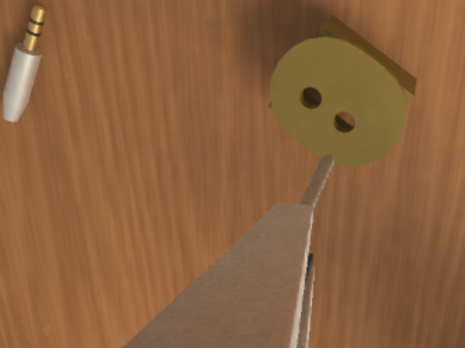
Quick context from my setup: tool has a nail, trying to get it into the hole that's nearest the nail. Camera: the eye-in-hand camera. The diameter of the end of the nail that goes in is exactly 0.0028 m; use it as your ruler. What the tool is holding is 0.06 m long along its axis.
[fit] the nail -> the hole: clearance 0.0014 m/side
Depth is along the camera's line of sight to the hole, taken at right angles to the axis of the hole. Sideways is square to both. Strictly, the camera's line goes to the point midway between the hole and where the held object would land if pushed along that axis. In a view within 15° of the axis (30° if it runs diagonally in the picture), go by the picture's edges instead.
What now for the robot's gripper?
It's lined up and straight, so slide it straight in.
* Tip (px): (330, 154)
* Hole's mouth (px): (344, 122)
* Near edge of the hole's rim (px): (348, 112)
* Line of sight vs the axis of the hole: 20 deg
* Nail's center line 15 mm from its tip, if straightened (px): (317, 182)
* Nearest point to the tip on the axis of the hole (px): (328, 155)
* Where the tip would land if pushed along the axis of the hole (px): (346, 120)
